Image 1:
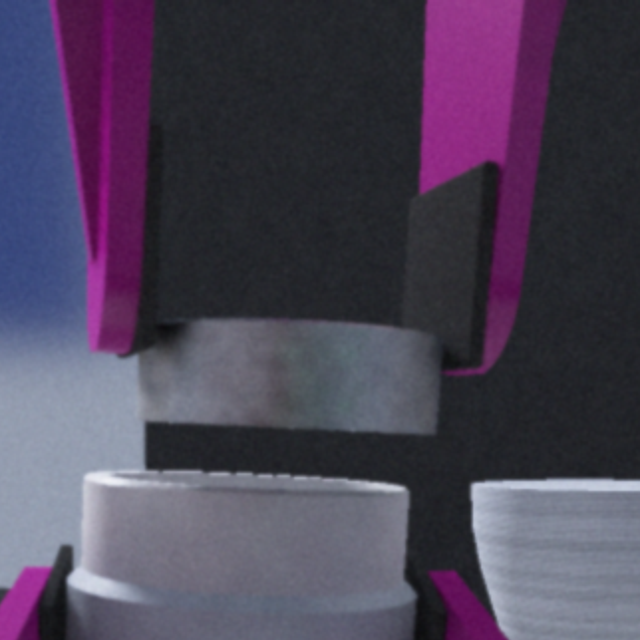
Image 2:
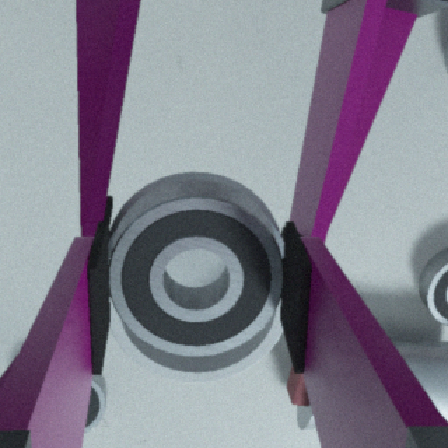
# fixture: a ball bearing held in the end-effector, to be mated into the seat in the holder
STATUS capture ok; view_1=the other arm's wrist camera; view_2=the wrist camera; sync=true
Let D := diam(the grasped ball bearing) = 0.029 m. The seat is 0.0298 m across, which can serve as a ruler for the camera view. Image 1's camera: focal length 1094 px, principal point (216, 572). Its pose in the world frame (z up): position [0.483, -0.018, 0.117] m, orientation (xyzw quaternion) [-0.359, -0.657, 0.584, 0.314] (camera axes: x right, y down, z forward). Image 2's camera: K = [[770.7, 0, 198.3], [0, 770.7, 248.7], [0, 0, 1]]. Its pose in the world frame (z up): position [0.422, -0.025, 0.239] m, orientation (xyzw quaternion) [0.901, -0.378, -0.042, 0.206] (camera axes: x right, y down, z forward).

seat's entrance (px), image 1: (246, 480)
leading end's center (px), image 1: (285, 427)
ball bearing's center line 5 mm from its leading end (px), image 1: (287, 375)
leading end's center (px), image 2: (195, 258)
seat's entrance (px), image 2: (197, 304)
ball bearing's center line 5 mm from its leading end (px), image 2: (195, 270)
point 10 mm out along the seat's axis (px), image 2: (199, 330)
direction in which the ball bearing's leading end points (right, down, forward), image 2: [-0.03, -0.38, 0.92]
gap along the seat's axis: 5.8 mm
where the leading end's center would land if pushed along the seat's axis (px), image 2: (194, 246)
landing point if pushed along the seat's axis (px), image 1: (282, 487)
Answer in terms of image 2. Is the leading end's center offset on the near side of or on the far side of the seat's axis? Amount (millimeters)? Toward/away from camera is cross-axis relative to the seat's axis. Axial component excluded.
near side, 11.9 mm
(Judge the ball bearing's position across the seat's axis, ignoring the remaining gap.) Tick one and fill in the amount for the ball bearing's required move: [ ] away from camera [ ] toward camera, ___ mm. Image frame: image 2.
Away from camera, 11.9 mm
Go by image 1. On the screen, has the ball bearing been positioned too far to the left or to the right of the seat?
It has been positioned too far to the right.
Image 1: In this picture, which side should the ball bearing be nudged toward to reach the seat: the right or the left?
It should be nudged toward the left.
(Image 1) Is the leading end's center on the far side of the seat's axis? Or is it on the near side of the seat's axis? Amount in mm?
near side, 11.3 mm
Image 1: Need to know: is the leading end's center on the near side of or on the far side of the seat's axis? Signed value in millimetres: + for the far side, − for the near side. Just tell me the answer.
-11.3
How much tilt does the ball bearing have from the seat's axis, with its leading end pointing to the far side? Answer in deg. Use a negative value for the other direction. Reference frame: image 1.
0
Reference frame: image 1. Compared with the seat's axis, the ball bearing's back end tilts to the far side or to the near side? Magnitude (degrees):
0°
